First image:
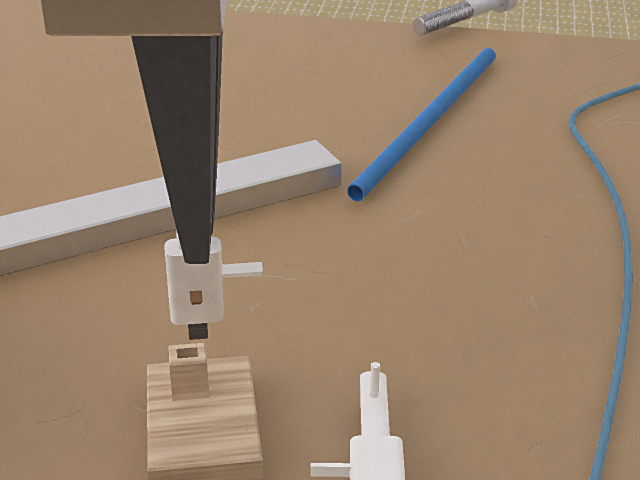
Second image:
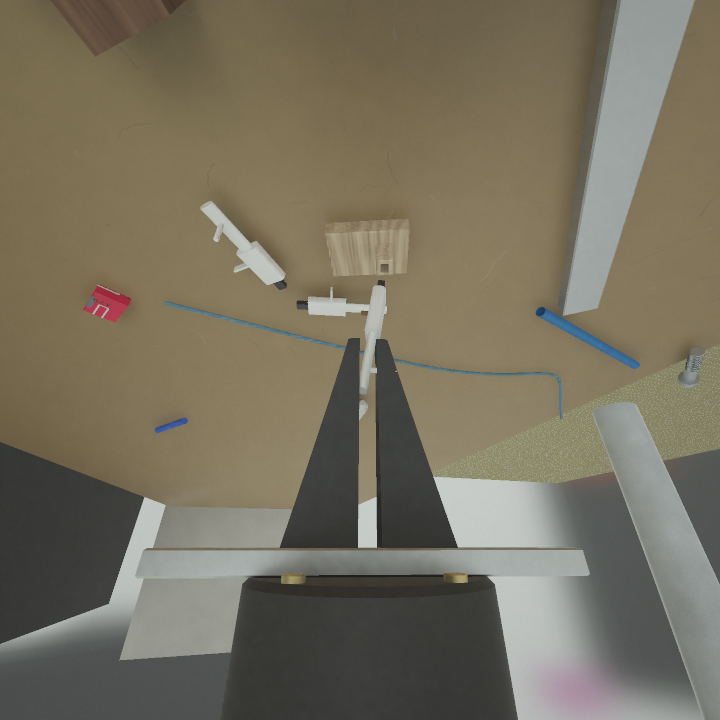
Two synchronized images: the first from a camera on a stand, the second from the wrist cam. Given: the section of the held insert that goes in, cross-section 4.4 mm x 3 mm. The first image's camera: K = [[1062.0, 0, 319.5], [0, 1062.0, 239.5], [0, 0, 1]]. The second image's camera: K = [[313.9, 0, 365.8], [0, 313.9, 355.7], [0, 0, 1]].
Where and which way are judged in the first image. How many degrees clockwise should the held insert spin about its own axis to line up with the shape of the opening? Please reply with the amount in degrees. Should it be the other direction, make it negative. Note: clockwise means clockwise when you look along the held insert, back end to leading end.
0

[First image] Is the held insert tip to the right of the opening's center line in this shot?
Yes

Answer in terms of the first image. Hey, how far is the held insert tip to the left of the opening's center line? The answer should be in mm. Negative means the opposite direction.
-2.8

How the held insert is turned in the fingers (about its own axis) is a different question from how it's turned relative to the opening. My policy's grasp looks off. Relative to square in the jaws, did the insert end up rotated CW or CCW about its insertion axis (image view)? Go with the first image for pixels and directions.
CCW

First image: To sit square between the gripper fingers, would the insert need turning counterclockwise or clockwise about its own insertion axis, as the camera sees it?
Clockwise

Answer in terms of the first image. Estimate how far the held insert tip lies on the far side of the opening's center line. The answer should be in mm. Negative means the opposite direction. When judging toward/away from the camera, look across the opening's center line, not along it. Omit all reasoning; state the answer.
-1.5

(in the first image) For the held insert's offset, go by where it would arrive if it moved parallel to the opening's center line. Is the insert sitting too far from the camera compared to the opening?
No

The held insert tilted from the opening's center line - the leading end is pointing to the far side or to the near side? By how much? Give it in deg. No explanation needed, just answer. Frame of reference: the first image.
Far side, 9 degrees

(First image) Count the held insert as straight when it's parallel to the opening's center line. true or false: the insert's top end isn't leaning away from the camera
true
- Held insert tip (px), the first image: [198, 334]
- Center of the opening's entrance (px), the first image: [187, 352]
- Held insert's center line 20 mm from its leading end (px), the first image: [194, 271]
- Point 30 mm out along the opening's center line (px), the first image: [178, 245]
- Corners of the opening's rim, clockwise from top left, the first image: [176, 348], [197, 347], [198, 356], [176, 358]
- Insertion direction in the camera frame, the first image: [0.00, 0.83, 0.55]
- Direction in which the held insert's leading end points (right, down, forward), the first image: [-0.04, 0.74, 0.67]
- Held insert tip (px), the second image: [381, 283]
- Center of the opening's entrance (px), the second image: [384, 268]
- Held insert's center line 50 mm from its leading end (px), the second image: [362, 388]
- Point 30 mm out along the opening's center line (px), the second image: [386, 323]
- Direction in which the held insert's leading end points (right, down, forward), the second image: [0.16, -0.86, 0.49]
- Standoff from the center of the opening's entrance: 6.2 mm
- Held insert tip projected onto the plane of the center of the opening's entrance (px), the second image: [381, 273]
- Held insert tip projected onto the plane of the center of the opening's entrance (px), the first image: [199, 355]
